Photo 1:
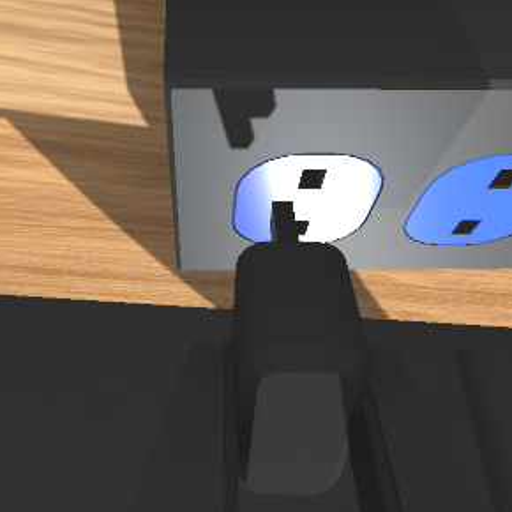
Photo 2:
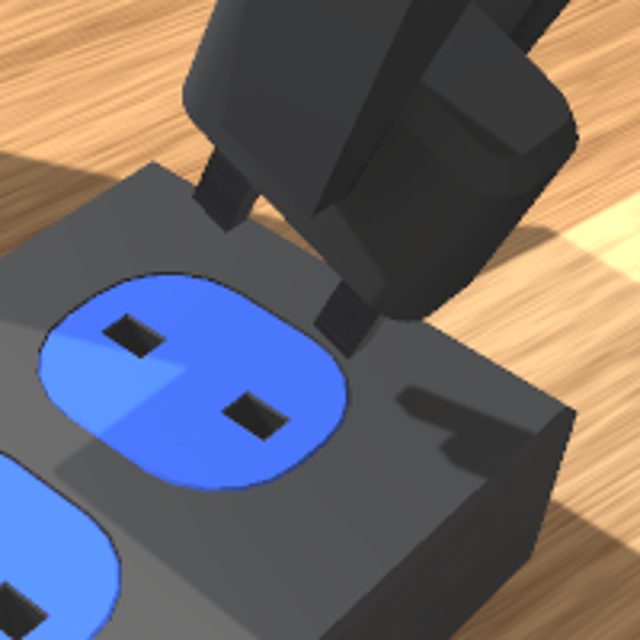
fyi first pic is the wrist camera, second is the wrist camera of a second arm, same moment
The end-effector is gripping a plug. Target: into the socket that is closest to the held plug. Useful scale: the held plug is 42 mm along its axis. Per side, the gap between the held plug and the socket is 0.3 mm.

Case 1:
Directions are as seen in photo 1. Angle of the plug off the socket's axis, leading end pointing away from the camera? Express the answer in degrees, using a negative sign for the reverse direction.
21

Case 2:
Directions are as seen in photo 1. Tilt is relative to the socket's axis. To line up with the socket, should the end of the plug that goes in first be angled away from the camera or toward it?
toward

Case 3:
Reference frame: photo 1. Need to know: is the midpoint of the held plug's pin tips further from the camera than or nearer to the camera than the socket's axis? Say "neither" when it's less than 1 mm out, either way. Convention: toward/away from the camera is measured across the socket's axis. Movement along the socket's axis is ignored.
Nearer

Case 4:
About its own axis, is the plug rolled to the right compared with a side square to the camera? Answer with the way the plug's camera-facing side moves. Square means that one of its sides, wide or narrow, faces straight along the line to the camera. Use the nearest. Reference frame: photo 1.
Yes

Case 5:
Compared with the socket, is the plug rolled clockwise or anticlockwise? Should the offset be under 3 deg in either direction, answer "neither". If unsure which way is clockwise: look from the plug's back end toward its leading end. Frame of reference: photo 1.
neither

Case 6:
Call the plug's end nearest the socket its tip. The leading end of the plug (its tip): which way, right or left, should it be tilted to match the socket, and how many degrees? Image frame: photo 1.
Right, 2°
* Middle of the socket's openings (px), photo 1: [303, 205]
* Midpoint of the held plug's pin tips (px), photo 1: [275, 252]
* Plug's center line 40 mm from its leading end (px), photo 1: [295, 427]
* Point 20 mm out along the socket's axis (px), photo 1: [313, 284]
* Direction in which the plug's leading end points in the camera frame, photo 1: [0.01, -0.60, 0.80]
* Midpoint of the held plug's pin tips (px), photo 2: [278, 273]
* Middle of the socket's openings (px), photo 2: [193, 375]
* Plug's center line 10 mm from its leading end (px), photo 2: [307, 223]
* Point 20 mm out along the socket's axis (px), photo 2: [193, 254]
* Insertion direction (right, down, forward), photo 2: [-0.04, 0.58, 0.82]
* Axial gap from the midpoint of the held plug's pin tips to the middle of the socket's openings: 15.5 mm
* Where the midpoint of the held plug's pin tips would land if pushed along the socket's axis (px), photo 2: [272, 365]
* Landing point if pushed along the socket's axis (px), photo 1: [270, 191]

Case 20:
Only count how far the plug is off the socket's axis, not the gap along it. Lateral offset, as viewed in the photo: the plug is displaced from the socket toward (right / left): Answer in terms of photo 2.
Right

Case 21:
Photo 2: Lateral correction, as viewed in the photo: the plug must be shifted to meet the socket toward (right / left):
Left
